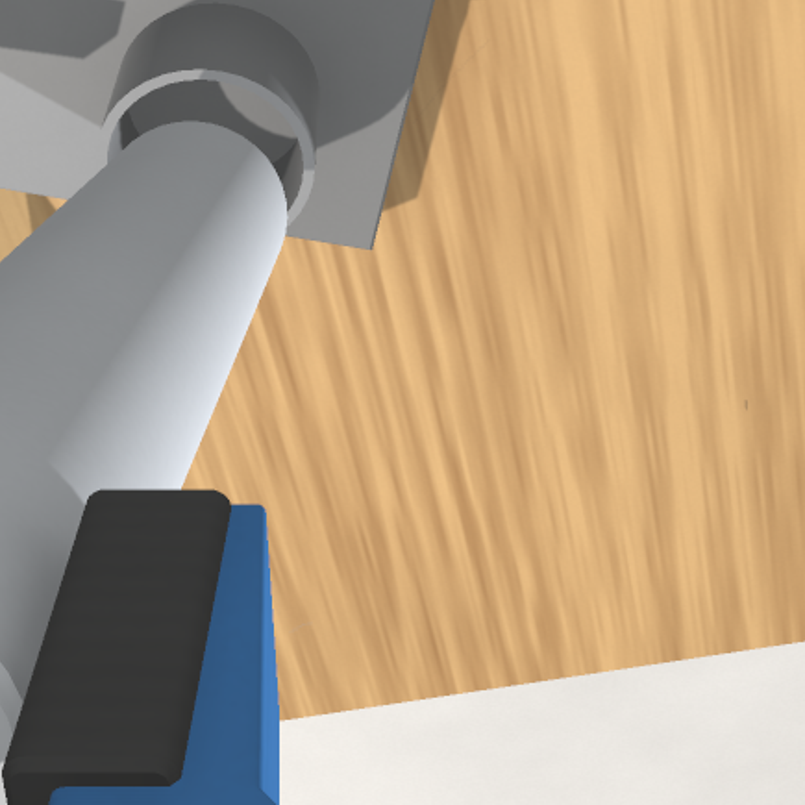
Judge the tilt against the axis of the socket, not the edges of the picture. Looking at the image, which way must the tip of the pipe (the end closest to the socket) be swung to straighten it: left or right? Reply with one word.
left

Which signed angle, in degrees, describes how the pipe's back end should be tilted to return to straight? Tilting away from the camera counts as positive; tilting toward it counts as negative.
+19.2°

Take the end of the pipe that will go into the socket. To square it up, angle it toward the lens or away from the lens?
Toward the lens

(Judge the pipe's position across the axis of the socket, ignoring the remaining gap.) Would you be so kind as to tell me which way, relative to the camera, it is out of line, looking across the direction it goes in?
Toward the camera

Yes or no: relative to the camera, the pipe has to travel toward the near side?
No
